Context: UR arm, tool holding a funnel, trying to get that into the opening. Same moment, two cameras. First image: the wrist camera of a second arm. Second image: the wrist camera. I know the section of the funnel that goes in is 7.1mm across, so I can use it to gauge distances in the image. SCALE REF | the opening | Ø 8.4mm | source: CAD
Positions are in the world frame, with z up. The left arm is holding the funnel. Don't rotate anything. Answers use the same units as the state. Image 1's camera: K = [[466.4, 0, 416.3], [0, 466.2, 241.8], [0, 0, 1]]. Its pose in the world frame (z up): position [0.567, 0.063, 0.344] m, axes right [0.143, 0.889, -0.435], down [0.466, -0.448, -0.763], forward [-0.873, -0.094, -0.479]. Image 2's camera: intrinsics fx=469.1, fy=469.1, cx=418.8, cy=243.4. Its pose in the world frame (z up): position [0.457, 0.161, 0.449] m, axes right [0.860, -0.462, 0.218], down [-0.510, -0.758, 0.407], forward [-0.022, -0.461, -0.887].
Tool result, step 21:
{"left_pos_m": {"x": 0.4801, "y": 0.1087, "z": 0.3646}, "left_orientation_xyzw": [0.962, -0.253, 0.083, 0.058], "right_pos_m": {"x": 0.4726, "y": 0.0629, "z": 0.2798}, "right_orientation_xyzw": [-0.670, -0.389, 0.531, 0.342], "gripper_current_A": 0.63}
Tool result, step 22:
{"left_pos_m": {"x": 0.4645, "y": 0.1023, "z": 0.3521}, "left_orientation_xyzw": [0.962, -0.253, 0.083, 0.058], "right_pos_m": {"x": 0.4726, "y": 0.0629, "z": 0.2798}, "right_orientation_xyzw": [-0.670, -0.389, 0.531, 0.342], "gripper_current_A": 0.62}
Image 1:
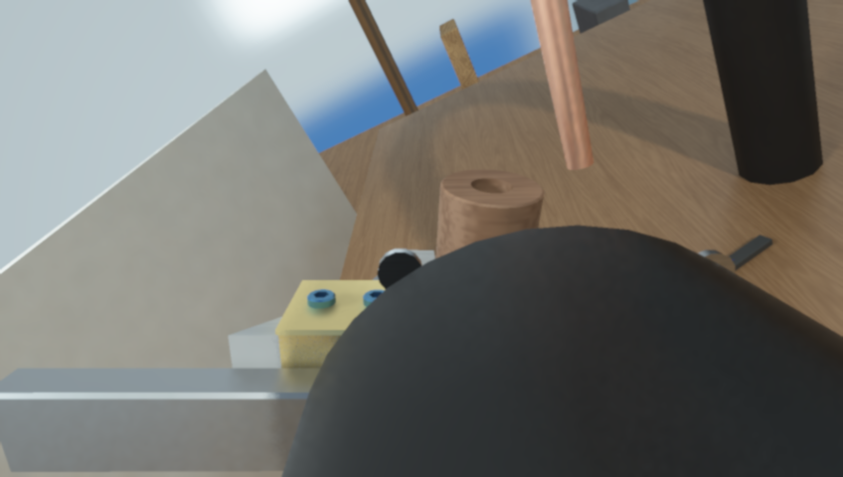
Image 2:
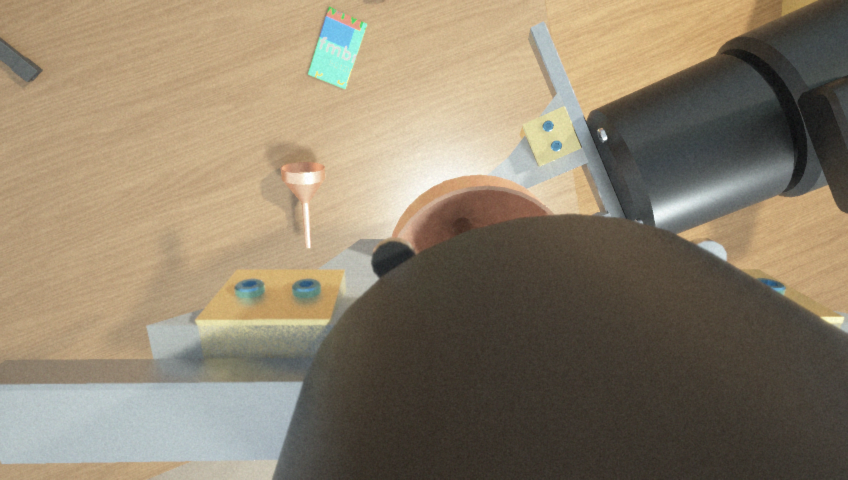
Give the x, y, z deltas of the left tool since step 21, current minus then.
{"x": -0.0156, "y": -0.0064, "z": -0.0125}

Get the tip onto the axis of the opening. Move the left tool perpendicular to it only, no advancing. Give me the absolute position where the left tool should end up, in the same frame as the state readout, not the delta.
{"x": 0.4730, "y": 0.0821, "z": 0.3628}
